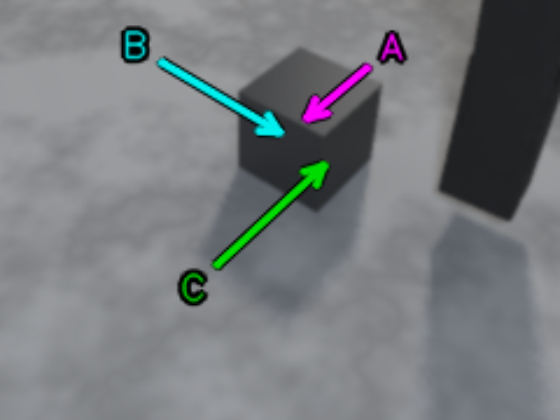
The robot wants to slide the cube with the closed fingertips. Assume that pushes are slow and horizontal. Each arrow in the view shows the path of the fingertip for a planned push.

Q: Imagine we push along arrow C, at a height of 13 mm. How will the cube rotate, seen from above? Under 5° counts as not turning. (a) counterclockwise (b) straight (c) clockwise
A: a
